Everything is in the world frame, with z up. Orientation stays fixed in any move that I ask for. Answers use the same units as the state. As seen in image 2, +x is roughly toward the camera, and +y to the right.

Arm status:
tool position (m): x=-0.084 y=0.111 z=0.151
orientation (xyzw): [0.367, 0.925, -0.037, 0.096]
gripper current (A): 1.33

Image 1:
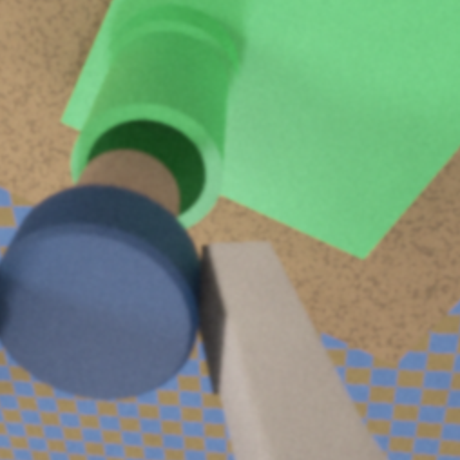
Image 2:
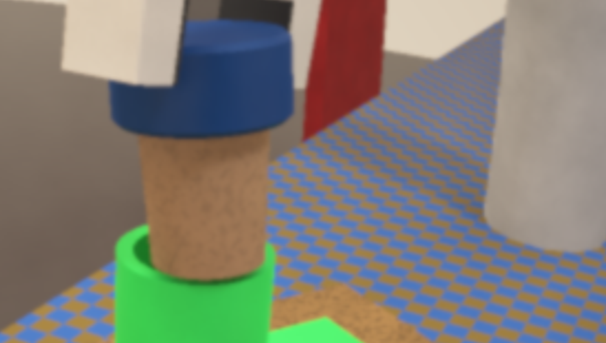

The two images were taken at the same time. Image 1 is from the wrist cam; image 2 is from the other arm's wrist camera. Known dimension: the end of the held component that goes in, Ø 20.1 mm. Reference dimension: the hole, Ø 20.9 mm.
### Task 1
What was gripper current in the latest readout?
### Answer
1.33 A
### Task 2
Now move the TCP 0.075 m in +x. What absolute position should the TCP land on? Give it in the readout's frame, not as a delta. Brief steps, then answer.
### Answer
Now at x=-0.084 y=0.111 z=0.151
Move by x=0.075 y=0.000 z=0.000
x: -0.084 + 0.075 = -0.009
y: 0.111 + 0.000 = 0.111
z: 0.151 + 0.000 = 0.151
Answer: x=-0.009 y=0.111 z=0.151
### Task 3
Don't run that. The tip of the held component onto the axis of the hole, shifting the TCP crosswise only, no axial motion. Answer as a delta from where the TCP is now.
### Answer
x=-0.005 y=-0.001 z=0.000
